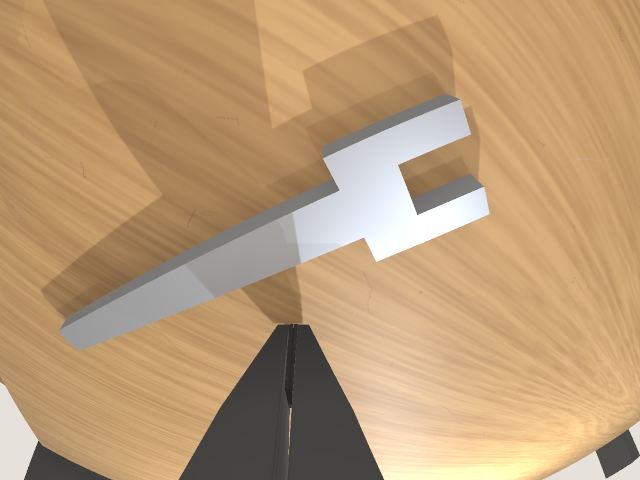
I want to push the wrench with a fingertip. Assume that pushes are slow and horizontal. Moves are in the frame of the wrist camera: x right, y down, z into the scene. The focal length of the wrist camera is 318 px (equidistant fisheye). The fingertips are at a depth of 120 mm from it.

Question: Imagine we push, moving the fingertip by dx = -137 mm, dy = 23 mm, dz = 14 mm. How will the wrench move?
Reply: It slides along with almost no turn.
